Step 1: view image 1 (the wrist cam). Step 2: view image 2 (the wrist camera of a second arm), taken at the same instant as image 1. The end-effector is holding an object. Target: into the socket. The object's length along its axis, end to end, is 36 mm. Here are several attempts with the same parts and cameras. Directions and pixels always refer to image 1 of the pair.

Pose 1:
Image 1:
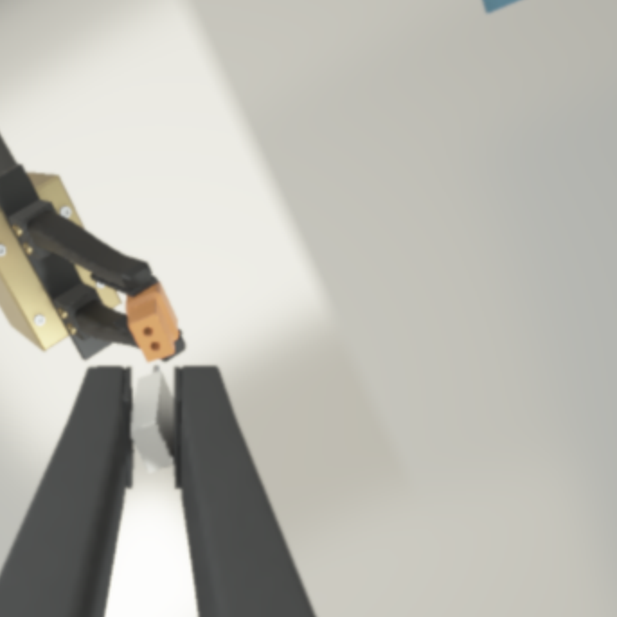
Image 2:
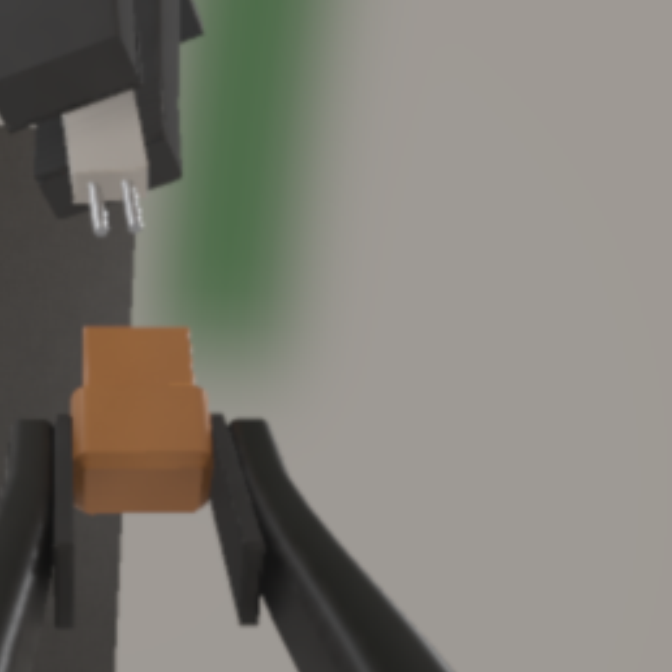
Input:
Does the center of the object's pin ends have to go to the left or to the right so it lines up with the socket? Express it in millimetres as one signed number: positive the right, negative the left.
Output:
-2.5
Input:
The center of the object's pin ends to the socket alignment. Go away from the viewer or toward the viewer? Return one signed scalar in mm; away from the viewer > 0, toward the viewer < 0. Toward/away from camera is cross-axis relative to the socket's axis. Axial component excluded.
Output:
2.6
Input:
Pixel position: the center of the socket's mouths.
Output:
[151, 339]
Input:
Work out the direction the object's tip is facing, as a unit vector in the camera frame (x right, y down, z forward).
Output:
[0.05, -0.47, 0.88]

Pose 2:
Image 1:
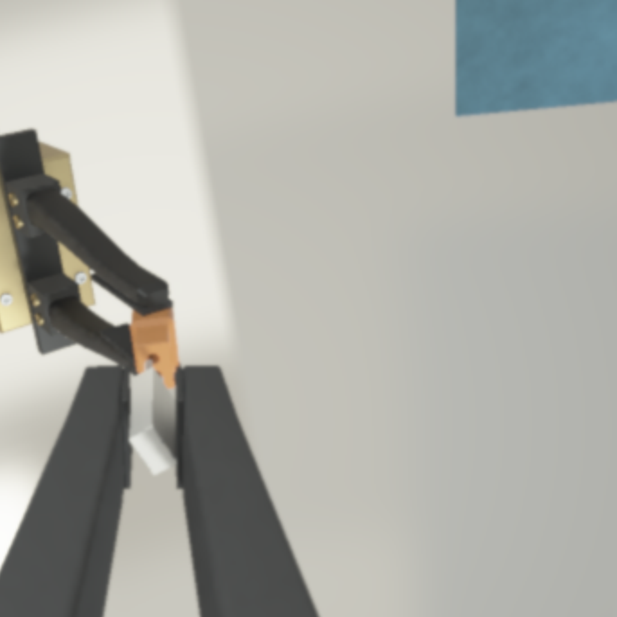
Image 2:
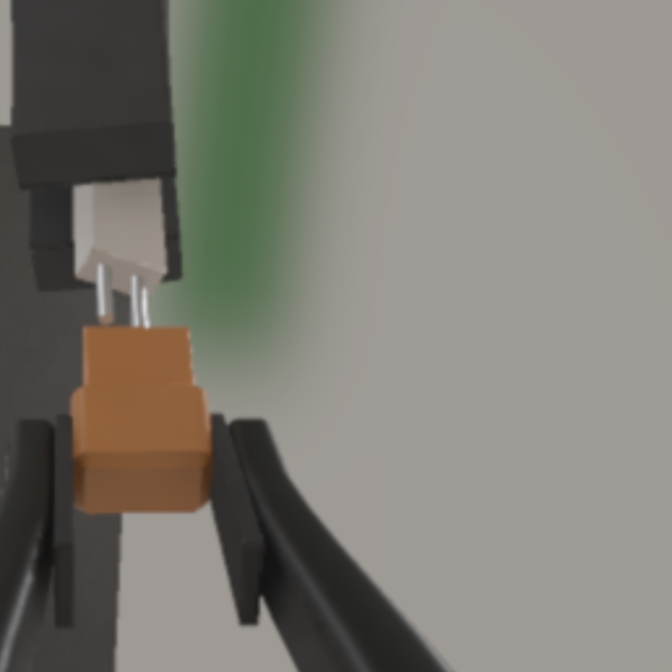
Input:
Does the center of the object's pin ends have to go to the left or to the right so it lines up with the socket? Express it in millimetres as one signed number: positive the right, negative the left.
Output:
0.1
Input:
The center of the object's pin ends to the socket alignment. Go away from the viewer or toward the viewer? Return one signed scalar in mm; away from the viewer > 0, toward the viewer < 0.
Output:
1.5
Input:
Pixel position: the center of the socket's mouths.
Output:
[154, 367]
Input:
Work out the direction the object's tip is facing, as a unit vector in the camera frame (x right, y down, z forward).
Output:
[0.00, -0.53, 0.85]
